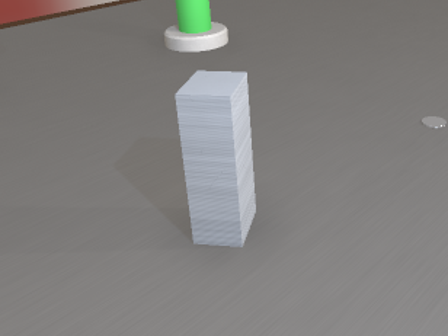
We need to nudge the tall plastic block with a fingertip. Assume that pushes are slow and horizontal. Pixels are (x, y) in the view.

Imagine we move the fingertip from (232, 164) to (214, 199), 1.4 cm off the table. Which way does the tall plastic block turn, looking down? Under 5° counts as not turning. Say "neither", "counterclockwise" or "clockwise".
counterclockwise
